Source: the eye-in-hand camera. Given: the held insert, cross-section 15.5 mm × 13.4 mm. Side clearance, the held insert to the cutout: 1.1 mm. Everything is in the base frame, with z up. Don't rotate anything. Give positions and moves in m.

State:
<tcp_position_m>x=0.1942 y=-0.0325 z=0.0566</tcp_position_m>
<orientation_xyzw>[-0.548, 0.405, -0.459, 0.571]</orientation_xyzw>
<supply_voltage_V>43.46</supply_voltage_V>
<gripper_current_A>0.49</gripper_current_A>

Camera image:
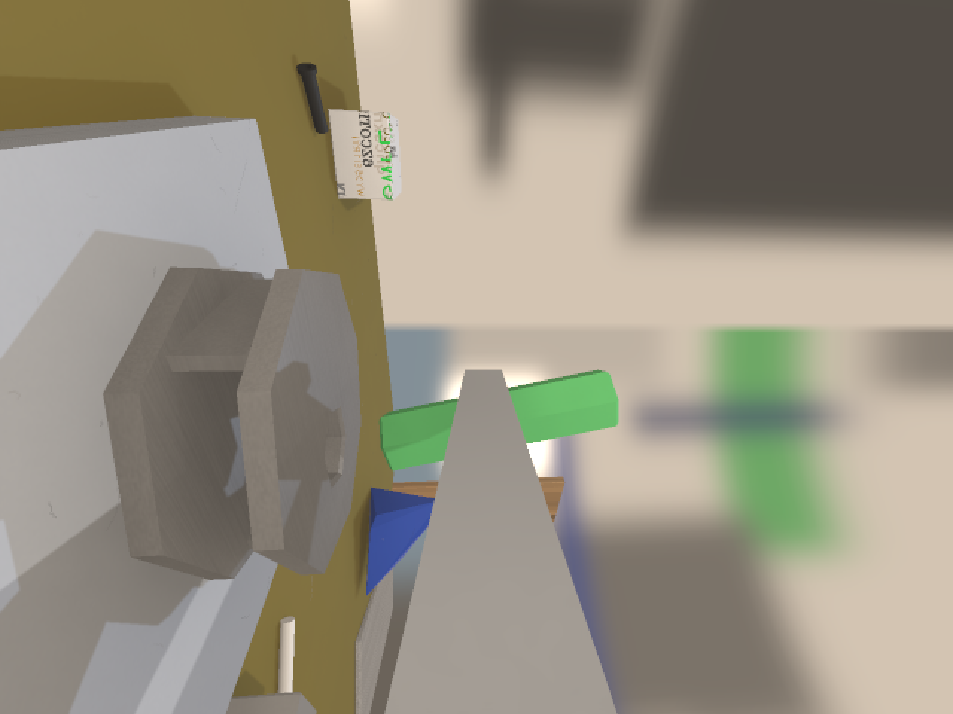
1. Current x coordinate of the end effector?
0.1942
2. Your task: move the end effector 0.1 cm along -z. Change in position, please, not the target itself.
x=0.0000 y=0.0000 z=-0.0010
